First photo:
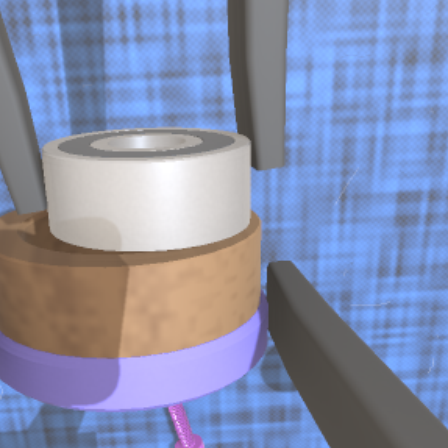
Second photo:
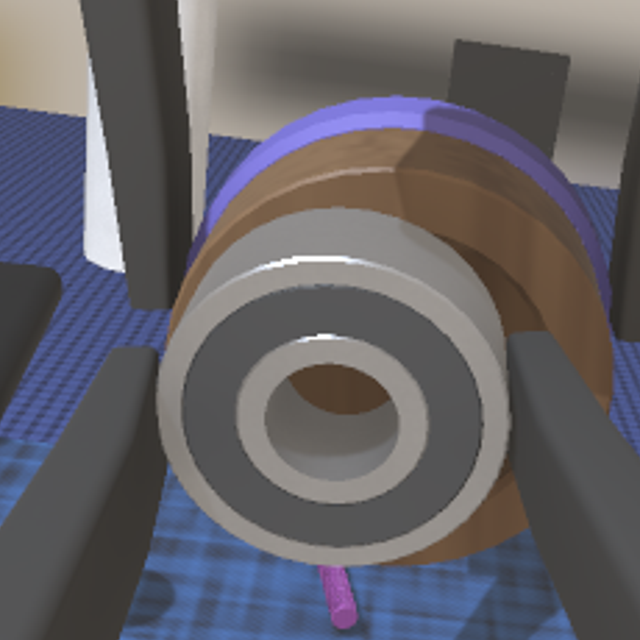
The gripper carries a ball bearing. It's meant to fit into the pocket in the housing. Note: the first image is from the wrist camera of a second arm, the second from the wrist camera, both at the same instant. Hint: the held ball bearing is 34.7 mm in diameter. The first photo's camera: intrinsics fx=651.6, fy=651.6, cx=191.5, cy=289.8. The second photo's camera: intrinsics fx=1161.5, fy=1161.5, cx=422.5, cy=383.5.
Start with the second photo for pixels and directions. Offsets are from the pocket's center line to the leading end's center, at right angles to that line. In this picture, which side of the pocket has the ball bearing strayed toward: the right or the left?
It has strayed toward the left.

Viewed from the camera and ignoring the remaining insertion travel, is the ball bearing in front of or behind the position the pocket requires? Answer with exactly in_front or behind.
in_front

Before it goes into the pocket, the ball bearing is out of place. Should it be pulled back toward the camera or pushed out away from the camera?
Pushed out

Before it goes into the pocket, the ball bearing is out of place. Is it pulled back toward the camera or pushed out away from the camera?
Pulled back
